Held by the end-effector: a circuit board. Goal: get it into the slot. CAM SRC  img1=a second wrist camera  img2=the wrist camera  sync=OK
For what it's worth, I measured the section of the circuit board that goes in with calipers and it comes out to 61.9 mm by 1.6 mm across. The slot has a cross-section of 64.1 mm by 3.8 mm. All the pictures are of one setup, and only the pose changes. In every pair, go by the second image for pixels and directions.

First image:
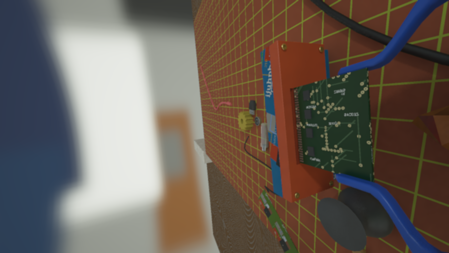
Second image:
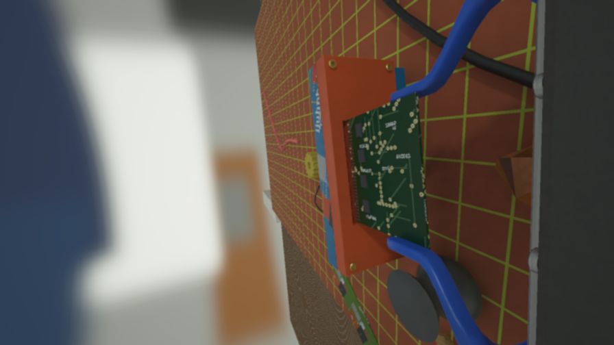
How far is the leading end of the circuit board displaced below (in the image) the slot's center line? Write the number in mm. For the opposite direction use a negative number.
-1
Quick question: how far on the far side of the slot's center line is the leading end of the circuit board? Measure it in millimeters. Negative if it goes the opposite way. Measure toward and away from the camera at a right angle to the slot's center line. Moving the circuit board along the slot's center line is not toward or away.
0
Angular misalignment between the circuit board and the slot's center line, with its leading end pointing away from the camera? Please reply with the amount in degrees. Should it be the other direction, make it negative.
0
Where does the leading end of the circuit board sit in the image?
[352, 171]
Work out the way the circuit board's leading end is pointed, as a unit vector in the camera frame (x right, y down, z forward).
[-0.36, -0.02, 0.93]
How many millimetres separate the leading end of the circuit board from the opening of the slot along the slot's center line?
2 mm

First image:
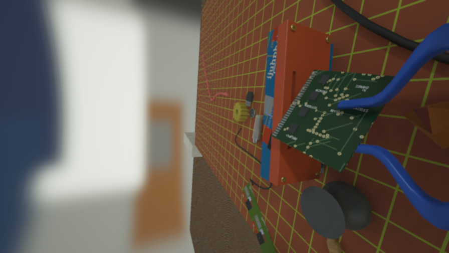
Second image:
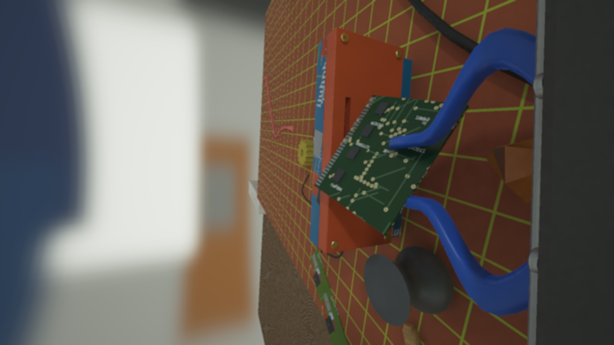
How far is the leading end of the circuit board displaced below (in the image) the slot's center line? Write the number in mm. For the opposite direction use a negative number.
-6
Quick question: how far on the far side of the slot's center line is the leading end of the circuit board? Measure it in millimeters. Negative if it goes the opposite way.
-4
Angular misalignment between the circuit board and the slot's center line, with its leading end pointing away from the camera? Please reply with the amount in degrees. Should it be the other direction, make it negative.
-10
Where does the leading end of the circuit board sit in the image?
[343, 140]
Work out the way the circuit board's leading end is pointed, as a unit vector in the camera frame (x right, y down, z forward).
[-0.55, -0.35, 0.76]
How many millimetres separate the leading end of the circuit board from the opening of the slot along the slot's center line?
5 mm

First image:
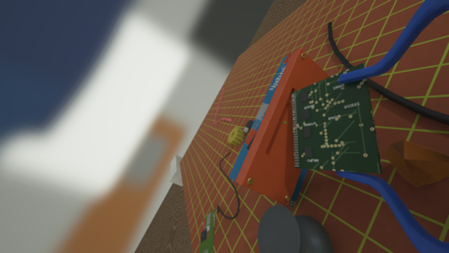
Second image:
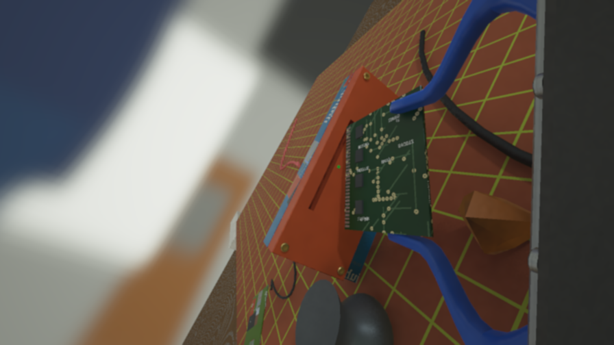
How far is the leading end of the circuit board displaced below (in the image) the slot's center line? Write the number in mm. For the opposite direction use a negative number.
+8
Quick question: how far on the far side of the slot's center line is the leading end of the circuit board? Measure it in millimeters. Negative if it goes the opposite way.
+3
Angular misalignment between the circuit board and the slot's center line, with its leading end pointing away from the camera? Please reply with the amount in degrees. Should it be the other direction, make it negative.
-7
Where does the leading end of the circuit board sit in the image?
[346, 175]
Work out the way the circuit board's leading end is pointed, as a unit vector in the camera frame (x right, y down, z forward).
[-0.48, 0.17, 0.86]
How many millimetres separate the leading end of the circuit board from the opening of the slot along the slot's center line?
10 mm
